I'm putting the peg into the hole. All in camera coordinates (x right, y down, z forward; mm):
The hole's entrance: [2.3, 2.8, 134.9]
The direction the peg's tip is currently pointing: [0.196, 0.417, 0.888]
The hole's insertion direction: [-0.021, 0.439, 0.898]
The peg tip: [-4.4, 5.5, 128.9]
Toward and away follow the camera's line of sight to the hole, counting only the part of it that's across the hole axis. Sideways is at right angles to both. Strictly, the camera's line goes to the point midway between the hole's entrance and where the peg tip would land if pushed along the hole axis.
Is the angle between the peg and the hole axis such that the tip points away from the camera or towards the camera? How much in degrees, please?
away, 1°
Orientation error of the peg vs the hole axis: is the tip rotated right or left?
right
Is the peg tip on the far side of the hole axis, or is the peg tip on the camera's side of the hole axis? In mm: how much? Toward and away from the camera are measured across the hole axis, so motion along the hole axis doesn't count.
camera's side, 5.2 mm
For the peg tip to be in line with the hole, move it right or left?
right
